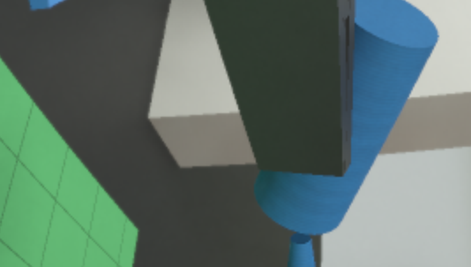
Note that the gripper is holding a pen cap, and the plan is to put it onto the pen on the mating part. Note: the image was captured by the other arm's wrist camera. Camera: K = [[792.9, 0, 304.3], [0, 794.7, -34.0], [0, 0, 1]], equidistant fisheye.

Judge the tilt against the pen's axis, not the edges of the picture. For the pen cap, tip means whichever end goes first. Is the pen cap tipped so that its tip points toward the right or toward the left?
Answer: Its tip points toward the left.

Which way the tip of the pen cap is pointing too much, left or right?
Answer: It points too much to the left.

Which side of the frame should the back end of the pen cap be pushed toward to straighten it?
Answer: Left

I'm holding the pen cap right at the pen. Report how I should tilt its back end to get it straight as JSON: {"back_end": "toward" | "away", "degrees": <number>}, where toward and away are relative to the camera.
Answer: {"back_end": "away", "degrees": 9}

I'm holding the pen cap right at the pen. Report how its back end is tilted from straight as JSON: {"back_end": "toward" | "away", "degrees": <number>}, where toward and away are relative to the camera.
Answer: {"back_end": "toward", "degrees": 9}

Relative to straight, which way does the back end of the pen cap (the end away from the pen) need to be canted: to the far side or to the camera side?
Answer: Far side

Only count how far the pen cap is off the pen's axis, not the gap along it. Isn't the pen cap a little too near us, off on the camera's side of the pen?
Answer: No
